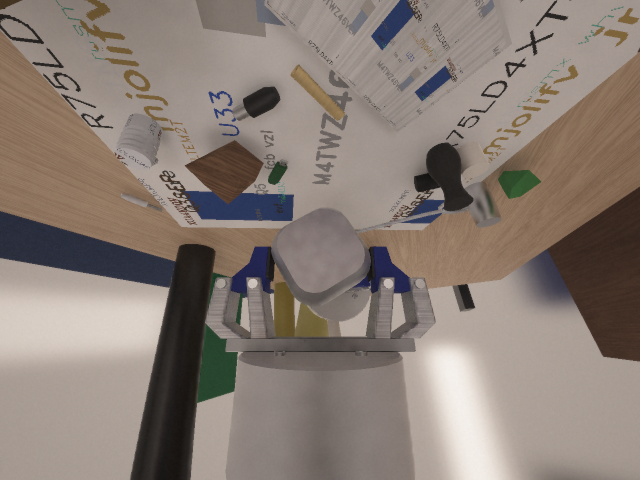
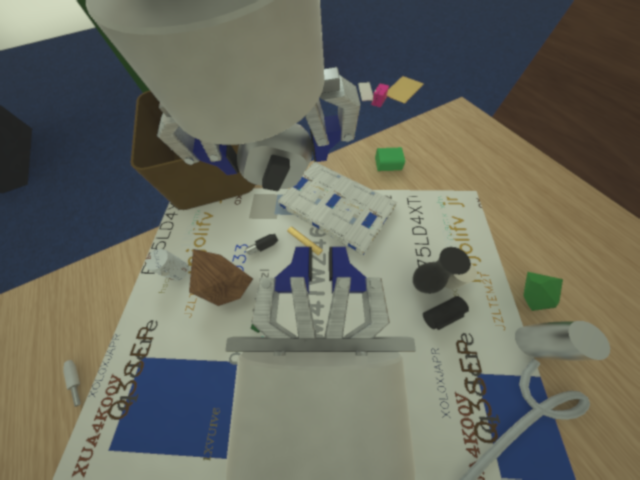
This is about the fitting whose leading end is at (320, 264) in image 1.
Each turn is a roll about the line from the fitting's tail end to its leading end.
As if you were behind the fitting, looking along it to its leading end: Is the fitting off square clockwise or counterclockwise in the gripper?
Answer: counterclockwise

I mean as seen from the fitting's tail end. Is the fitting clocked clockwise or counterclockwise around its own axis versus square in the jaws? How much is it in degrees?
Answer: counterclockwise, 31°

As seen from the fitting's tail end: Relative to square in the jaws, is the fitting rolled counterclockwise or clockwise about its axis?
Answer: counterclockwise
